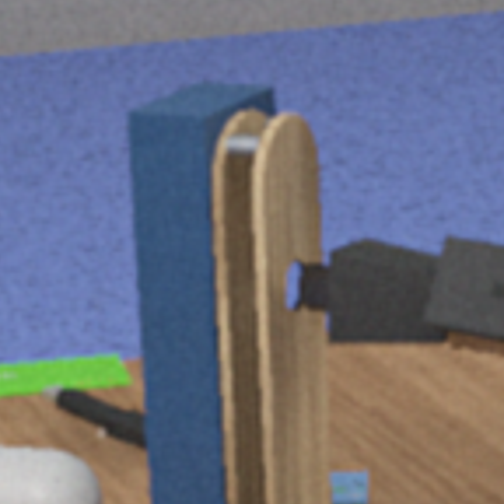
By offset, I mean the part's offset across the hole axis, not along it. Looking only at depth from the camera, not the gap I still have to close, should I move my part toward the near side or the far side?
Toward the far side.
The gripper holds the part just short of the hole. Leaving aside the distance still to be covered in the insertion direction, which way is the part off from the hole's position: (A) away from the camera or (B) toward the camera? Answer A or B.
B
